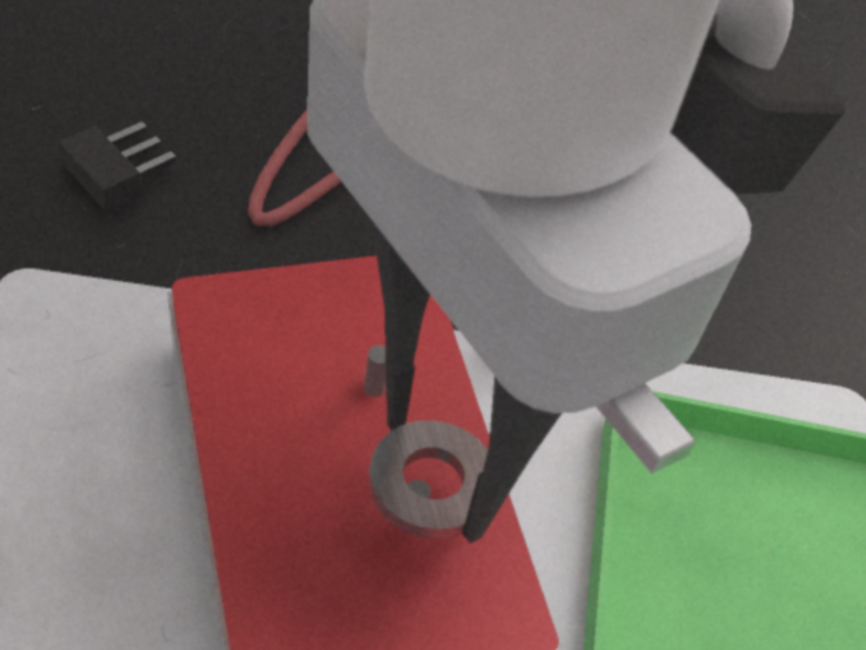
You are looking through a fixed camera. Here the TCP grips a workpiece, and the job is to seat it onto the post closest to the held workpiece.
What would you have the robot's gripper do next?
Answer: It's lined up and straight, so slide it straight on.
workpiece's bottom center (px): (431, 483)
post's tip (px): (418, 490)
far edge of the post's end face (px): (421, 480)
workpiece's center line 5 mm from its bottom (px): (433, 474)
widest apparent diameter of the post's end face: 24 px
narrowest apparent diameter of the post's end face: 20 px
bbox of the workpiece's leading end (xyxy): [368, 431, 493, 539]
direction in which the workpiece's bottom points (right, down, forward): [-0.04, 0.56, 0.83]
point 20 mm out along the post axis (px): (427, 453)
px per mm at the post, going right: 3.3
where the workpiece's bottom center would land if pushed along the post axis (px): (431, 483)
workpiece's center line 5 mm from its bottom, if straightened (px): (433, 474)
